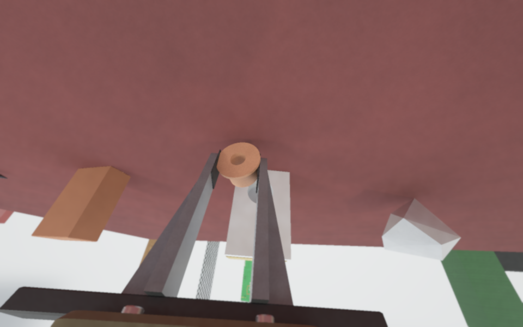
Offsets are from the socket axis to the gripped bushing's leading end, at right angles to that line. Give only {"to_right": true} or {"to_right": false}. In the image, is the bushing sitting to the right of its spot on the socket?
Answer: {"to_right": false}

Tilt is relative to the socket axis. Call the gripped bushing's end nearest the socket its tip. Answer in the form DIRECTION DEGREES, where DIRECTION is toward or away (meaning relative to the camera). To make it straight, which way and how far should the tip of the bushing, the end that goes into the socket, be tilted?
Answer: away 6

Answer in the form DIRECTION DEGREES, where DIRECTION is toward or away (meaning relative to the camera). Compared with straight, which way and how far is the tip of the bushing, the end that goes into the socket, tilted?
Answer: toward 6

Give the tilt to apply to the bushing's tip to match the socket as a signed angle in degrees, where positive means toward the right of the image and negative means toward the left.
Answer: -13°

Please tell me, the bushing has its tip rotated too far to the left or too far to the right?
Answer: Too far to the right.

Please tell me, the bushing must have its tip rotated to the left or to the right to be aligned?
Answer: To the left.
